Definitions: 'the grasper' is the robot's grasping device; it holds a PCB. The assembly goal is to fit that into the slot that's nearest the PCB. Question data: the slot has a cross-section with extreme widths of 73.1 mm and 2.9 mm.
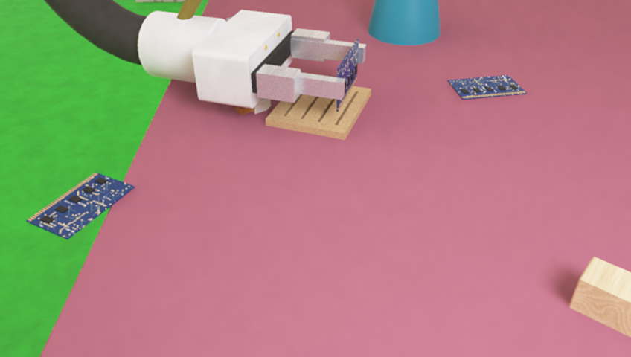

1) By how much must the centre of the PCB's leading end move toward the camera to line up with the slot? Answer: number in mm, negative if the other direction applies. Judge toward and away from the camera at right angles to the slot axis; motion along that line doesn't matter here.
0.0
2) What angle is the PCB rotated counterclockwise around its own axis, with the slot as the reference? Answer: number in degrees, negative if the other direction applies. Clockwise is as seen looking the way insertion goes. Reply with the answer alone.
+2
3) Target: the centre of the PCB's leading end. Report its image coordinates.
[347, 94]
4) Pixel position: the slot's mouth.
[346, 107]
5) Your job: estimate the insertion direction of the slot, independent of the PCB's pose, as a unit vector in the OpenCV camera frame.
[0.00, 0.81, 0.59]
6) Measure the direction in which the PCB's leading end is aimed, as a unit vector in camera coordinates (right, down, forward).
[0.00, 0.81, 0.59]
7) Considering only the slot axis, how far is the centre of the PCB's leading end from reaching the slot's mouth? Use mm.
14.0 mm
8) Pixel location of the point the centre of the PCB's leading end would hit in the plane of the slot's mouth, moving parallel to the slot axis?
[346, 107]
